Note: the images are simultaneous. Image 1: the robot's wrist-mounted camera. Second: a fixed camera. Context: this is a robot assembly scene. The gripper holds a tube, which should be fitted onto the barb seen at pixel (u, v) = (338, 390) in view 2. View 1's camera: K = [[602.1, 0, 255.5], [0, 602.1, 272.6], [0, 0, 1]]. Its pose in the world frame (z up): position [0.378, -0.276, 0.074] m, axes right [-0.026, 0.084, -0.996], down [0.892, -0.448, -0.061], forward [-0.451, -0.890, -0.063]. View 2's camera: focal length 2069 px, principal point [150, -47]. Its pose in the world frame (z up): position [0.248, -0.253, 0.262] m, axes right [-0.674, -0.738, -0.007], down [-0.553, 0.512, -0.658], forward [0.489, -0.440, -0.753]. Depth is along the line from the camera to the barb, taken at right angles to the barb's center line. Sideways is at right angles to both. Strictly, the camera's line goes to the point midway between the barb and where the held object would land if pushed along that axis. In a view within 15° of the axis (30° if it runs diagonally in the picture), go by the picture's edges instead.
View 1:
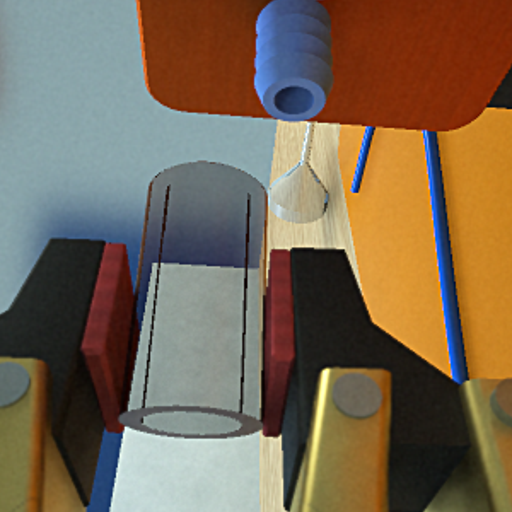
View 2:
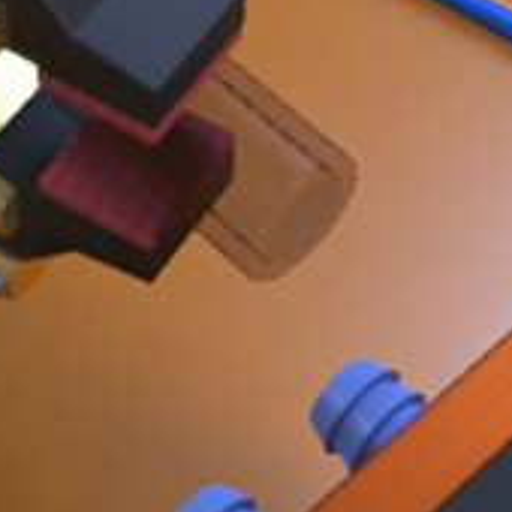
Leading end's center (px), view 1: [208, 197]
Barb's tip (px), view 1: [293, 100]
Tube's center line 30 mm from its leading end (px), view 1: [192, 407]
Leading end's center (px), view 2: [303, 221]
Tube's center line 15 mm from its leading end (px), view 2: [207, 137]
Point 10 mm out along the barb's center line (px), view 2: [272, 330]
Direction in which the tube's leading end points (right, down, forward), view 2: [0.67, 0.55, -0.49]
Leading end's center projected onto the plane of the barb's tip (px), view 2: [391, 296]
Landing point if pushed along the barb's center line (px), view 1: [213, 126]
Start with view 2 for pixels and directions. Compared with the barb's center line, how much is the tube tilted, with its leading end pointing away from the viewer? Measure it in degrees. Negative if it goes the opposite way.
0
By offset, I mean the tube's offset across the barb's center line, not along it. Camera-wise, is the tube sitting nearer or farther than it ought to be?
nearer
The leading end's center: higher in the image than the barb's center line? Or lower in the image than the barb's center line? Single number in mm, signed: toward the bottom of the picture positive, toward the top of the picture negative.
-11.0
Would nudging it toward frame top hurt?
Yes
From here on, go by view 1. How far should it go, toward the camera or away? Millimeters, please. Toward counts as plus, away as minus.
+6.2 mm
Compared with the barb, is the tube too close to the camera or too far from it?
Too far
